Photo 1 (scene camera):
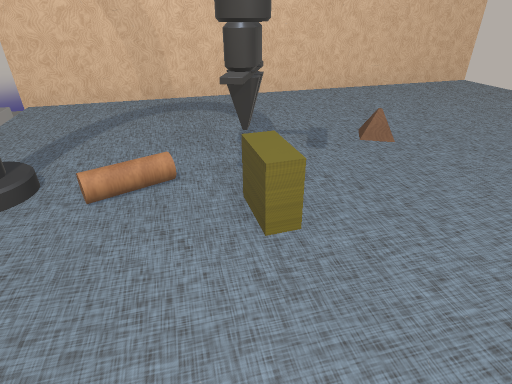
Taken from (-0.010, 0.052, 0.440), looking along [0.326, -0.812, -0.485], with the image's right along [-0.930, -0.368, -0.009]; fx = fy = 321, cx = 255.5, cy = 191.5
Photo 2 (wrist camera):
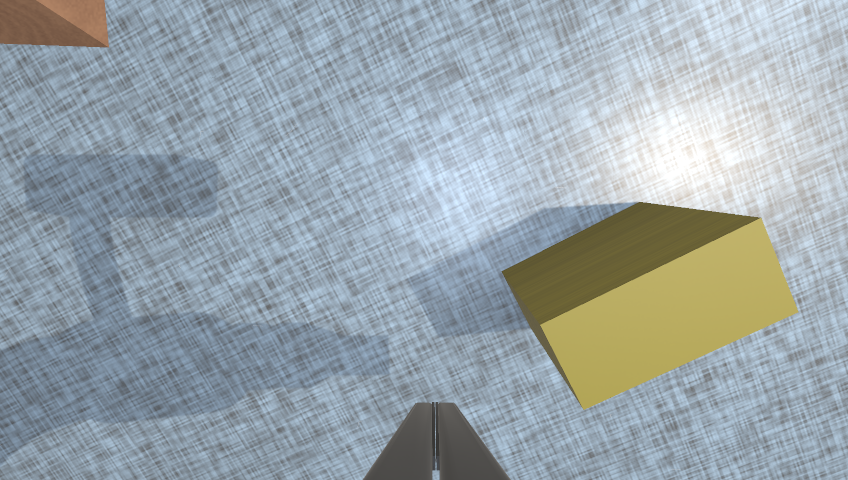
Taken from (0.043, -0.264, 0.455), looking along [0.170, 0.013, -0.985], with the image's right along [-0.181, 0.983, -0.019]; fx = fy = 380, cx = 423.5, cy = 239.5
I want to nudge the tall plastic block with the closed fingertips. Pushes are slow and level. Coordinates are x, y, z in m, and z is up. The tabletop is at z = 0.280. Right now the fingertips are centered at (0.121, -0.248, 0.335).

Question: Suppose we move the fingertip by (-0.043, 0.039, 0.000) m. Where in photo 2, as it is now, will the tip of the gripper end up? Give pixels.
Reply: (576, 313)

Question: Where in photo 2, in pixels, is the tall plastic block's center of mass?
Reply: (616, 287)

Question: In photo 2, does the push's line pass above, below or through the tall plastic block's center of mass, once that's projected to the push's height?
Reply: Above it

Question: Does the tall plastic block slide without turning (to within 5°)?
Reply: No

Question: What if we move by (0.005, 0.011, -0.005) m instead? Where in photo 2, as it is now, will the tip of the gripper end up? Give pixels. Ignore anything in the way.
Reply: (463, 416)

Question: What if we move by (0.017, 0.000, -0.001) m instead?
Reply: (426, 448)
